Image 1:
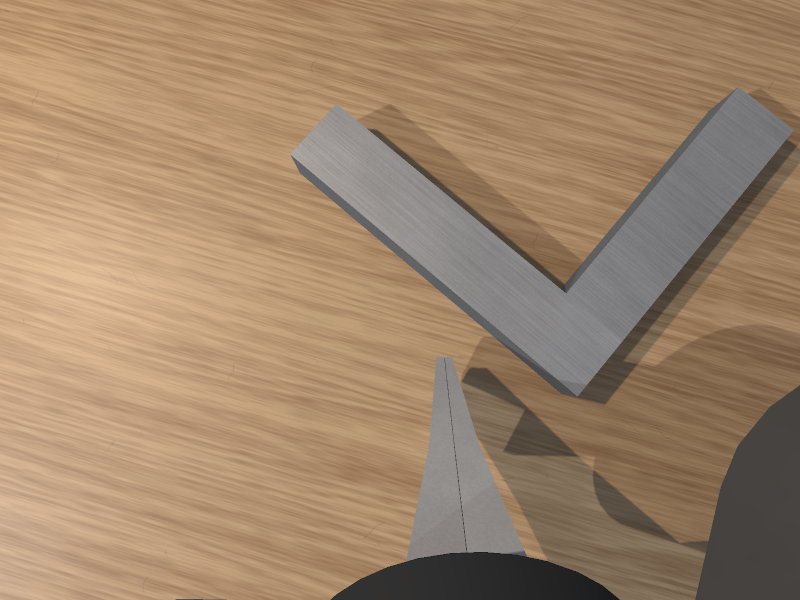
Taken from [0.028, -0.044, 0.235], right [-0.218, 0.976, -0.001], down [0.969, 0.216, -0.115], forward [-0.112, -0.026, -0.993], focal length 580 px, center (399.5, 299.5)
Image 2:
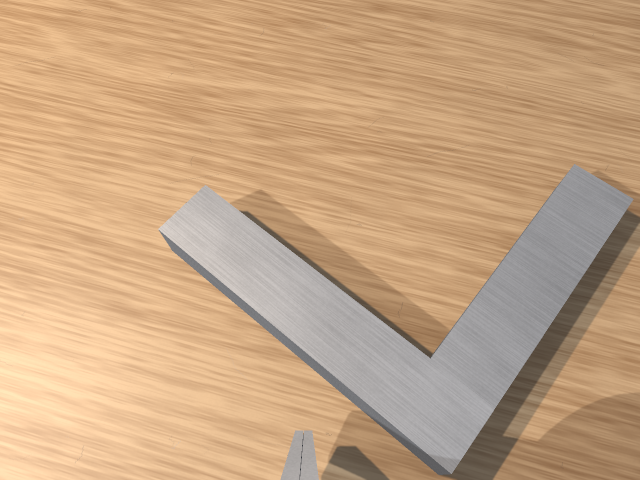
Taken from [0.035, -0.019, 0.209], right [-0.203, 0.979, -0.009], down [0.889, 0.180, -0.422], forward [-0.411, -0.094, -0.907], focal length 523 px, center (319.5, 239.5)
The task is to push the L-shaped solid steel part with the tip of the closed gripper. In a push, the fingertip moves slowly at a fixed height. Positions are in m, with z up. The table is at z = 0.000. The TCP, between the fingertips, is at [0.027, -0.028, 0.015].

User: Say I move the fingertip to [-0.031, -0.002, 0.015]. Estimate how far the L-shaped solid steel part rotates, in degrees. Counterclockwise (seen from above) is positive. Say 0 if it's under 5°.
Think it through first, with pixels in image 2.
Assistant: The push goes from [304, 450] to [402, 306].
In image 2, it goes mostly up.
The center of mass is at [408, 303].
The push's line passes through the center of mass.
Pushing up, through the center of mass, slides it with almost no turn.
Answer: 0
